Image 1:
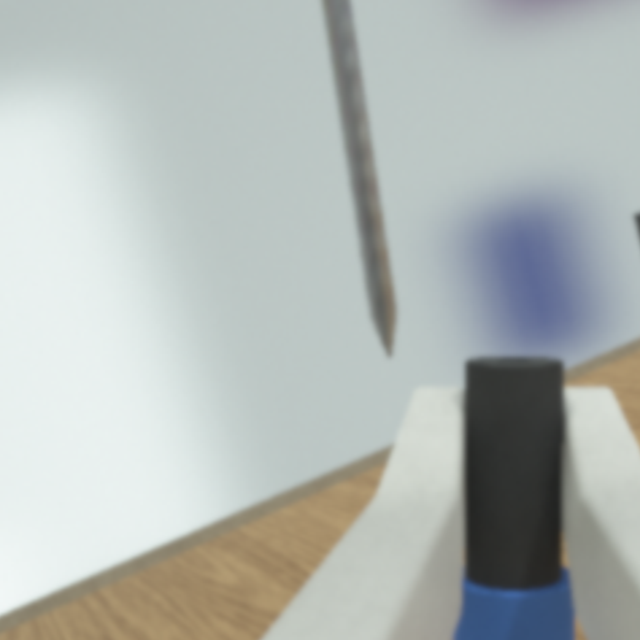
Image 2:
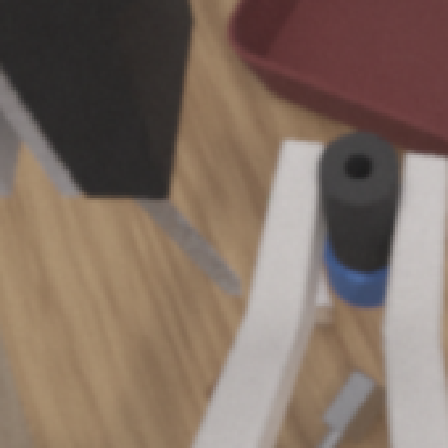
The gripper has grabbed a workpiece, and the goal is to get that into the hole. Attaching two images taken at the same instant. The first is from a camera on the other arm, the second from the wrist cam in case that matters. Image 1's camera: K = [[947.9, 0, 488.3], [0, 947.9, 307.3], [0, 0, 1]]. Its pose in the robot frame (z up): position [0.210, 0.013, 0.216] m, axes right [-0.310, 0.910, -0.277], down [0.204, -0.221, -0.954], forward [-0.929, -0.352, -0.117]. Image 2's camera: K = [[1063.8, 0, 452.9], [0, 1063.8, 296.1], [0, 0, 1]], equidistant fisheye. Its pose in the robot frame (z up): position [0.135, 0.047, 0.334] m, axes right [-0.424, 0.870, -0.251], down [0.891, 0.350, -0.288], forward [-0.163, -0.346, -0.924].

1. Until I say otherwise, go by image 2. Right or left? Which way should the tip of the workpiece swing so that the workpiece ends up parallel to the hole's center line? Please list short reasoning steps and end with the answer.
Tip at (240, 293)
30 mm back along its center line: (166, 216)
If it were straight, that would be at (203, 203)
The difference has a component of 38.2 px left
At about 8.35 px/mm, that's 38.2 / 8.35 = 4.6 mm
Its back end leans asin(4.6 / 30) = 9° that way, so its tip points right
Answer: left

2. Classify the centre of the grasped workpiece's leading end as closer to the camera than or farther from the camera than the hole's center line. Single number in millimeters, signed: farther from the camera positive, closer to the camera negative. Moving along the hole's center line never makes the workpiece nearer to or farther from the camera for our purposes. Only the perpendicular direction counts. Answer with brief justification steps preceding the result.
Image 2: tip at (240, 293), hole at (358, 166)
Image 1: tip at (389, 357), hole at (514, 359)
Let g be the gap along the axis, d the offset away from image 2's camera, and s the offset to the right in image 2
s ≈ -21.4 mm
In image 2 it looks -16.4 mm out along the axis: 0.47 g + 0.88 d + 0.12 s = -16.4
In image 1 it looks 0.2 mm out along the axis: 1.0 g + 0.08 d + 0.03 s = 0.2
Solving: g = 2.2 mm, d = -16.9 mm
Answer: -16.9

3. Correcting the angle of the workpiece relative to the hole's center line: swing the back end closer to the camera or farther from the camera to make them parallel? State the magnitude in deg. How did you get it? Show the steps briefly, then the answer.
Tip at (240, 293)
30 mm back along its center line: (166, 216)
If it were straight, that would be at (203, 203)
The difference has a component of 2.0 px closer to the camera
At about 7.5 px/mm, that's 2.0 / 7.5 = 0.3 mm
Its back end leans asin(0.3 / 30) = 1° that way, so its tip points farther from the camera
Answer: farther, 1°

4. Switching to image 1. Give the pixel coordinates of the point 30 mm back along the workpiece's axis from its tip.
(345, 65)

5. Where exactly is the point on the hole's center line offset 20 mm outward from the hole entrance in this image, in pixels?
(514, 203)

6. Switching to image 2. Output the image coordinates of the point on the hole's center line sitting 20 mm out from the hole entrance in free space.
(352, 99)

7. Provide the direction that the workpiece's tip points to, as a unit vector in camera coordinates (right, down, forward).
[0.11, 0.30, 0.95]

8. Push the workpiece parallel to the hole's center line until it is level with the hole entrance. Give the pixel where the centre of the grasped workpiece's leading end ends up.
(242, 299)

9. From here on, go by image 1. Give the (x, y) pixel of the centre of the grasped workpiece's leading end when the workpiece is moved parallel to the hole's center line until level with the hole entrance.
(389, 378)
